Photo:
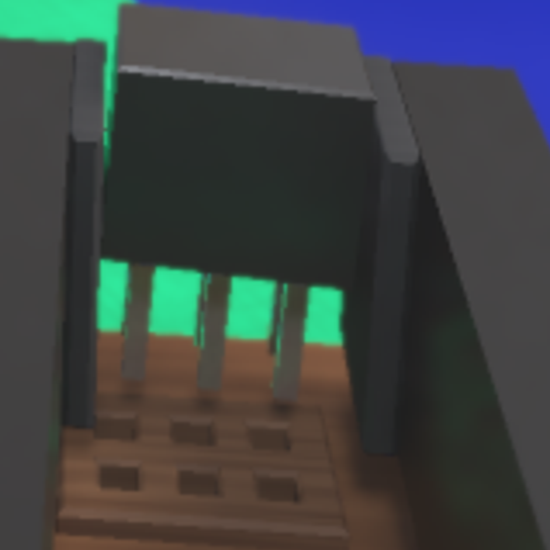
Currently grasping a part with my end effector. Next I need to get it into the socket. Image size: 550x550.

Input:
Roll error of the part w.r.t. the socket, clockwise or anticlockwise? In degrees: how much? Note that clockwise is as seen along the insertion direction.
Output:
clockwise, 2 degrees

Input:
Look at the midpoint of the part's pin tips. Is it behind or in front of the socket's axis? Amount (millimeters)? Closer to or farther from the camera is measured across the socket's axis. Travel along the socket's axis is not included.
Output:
behind, 7.1 mm

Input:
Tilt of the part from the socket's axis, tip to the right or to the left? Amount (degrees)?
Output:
left, 3 degrees

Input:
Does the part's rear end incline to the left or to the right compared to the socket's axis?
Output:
right

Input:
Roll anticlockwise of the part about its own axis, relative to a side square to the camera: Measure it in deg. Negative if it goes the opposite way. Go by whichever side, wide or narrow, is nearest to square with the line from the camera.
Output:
6
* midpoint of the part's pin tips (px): (206, 361)
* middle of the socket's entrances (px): (195, 454)
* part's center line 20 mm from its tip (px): (235, 93)
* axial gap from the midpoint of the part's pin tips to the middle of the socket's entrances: 2.3 mm
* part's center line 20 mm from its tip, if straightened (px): (219, 94)
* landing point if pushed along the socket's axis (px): (205, 391)
